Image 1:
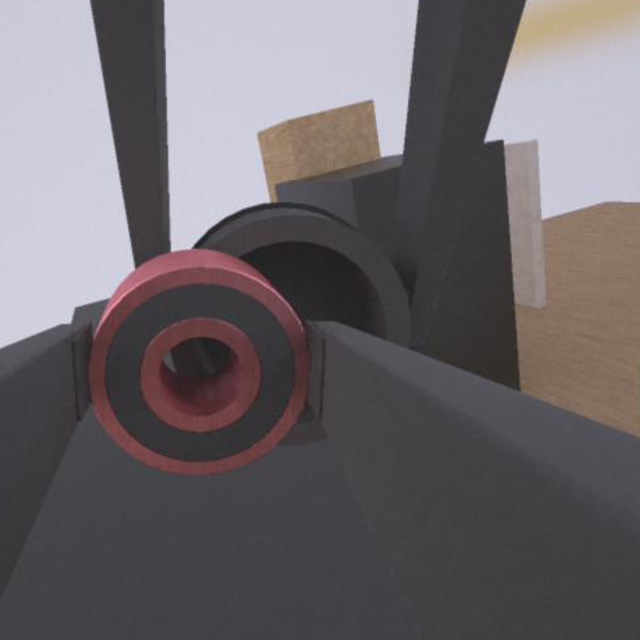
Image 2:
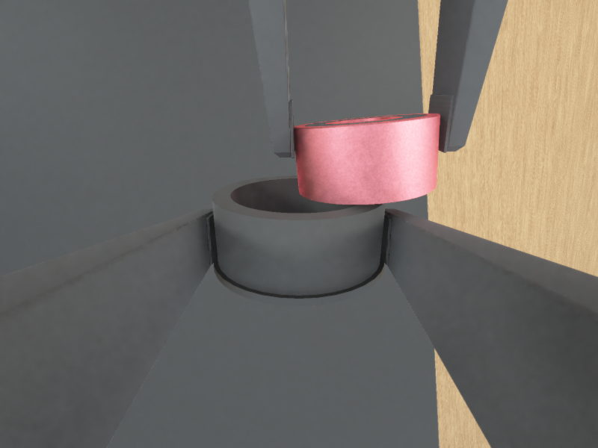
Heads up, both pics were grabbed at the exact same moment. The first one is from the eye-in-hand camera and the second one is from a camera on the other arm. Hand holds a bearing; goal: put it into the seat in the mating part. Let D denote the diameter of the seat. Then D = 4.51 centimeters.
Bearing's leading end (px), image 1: (195, 344)
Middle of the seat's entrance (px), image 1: (289, 338)
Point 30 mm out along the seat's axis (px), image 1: (309, 385)
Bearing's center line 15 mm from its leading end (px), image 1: (199, 367)
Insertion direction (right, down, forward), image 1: [0.01, -0.31, 0.95]
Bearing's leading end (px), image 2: (364, 185)
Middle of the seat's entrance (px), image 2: (299, 192)
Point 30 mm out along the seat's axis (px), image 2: (299, 95)
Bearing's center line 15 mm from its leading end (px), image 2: (363, 139)
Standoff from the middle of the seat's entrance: 2.1 mm
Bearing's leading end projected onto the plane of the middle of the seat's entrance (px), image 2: (364, 191)
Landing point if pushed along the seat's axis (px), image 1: (195, 341)
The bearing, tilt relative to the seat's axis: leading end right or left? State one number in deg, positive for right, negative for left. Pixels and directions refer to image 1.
-5
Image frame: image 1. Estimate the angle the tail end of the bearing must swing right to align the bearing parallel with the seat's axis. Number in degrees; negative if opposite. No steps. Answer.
-5
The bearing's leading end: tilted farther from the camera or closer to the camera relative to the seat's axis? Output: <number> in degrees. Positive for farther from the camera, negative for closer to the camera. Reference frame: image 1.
-1
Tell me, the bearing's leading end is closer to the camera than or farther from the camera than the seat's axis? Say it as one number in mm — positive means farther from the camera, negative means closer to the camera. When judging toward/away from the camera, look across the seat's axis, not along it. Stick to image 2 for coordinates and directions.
+3.2
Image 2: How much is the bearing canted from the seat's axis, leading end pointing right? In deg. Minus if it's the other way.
+5
